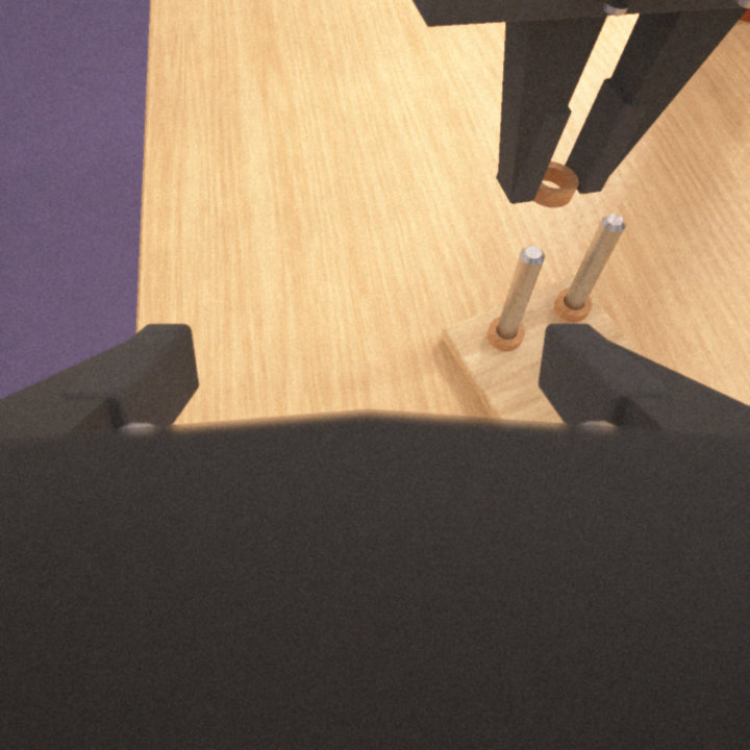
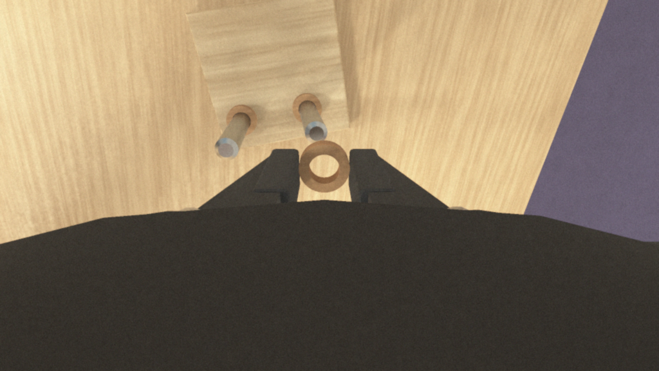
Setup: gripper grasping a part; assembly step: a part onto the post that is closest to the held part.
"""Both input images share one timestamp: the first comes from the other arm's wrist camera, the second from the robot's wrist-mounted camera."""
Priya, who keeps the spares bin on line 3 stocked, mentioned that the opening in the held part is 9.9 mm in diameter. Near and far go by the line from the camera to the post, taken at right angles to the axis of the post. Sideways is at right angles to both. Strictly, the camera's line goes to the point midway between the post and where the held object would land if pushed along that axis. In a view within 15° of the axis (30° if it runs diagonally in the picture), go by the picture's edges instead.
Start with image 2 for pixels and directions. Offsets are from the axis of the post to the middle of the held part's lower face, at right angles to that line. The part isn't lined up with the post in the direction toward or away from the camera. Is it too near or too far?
Too far
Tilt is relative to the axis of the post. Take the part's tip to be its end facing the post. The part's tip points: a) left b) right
b
